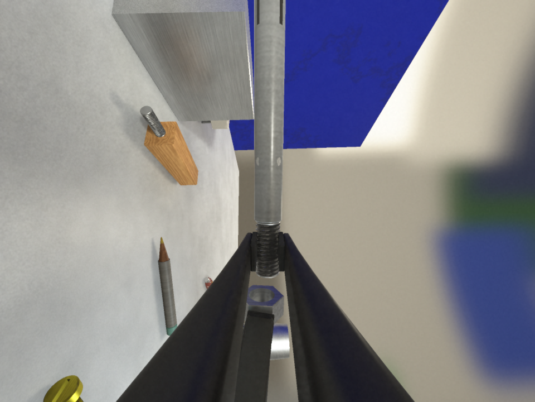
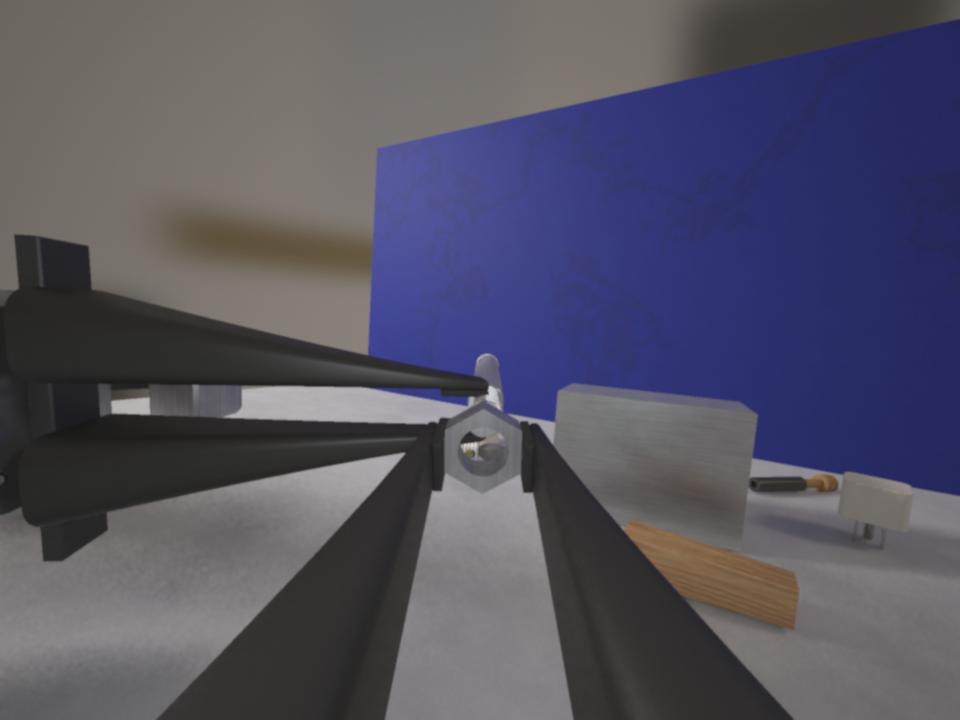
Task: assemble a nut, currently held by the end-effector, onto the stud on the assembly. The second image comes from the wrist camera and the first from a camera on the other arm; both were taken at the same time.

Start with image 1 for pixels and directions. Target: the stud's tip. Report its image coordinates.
(267, 273)
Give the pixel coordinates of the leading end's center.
(261, 294)
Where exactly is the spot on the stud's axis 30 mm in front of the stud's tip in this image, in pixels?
(267, 329)
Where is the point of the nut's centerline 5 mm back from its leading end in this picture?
(261, 304)
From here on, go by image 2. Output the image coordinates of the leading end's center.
(483, 439)
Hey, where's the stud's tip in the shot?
(484, 419)
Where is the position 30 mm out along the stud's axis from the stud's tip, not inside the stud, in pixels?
(483, 452)
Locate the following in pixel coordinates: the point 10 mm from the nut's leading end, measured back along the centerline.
(483, 452)
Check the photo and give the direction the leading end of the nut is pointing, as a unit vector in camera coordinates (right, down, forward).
[0.01, -0.14, 0.99]
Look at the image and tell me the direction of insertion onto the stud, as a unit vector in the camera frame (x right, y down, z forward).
[0.02, -0.13, 0.99]
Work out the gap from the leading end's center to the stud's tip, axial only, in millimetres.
11 mm
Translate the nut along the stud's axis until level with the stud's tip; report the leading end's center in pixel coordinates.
(483, 428)
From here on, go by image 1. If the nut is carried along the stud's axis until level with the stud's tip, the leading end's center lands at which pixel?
(261, 273)
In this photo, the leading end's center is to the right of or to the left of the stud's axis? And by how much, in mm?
left, 3 mm
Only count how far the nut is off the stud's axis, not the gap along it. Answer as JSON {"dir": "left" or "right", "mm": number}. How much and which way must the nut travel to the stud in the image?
{"dir": "right", "mm": 3}
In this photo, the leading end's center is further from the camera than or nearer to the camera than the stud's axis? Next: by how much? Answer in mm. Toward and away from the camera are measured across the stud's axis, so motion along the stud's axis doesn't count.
0 mm
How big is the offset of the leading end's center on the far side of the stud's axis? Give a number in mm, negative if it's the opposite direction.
0
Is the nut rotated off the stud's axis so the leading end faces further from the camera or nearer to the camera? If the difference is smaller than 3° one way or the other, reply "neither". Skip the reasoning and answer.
neither
